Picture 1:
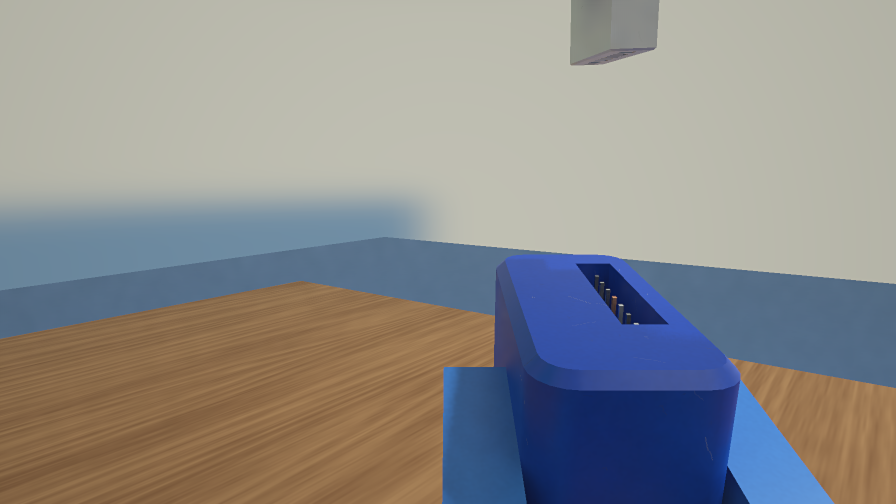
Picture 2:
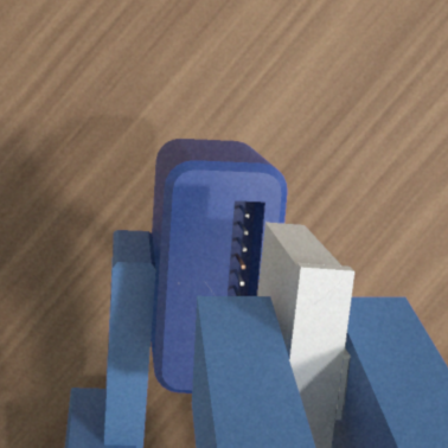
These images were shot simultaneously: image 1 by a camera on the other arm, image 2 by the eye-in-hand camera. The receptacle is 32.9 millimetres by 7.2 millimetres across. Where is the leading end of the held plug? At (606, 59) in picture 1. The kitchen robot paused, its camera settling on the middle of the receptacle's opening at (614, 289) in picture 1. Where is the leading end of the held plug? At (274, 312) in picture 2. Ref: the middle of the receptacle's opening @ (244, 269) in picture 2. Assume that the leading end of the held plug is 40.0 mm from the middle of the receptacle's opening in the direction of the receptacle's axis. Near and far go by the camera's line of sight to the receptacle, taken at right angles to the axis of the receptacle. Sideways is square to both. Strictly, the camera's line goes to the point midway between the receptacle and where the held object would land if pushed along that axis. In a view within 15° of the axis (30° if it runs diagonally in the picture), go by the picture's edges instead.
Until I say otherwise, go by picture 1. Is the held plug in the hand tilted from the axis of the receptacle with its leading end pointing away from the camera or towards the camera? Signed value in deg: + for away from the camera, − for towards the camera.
0
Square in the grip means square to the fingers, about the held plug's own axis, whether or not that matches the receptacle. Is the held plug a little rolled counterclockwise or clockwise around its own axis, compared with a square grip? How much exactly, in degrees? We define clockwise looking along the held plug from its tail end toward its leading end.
Clockwise, 4 degrees
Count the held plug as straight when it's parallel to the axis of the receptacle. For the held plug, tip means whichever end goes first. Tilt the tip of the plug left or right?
Left
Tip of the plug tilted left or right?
Right
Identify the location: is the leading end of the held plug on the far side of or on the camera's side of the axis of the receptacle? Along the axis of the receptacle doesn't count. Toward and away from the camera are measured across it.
Far side
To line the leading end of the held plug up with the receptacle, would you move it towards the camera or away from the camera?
Towards
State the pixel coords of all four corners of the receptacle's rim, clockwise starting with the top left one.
(575, 263), (609, 263), (669, 324), (621, 324)
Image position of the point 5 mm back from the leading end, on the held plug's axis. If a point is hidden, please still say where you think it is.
(607, 28)
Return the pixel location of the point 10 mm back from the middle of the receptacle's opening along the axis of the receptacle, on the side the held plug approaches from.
(619, 235)
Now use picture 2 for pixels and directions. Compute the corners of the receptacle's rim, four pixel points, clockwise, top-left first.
(234, 200), (265, 201), (254, 334), (224, 333)
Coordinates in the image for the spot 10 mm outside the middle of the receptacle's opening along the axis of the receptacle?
(253, 284)
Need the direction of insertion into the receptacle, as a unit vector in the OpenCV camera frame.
[-0.03, -0.17, 0.98]
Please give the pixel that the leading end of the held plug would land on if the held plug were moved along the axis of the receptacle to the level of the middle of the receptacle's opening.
(234, 242)
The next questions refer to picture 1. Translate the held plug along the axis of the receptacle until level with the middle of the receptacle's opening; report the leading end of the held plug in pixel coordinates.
(590, 278)
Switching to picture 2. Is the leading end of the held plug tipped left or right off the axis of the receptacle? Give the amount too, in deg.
Right, 1 degree
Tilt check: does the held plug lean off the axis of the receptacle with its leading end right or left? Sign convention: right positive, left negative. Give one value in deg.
1
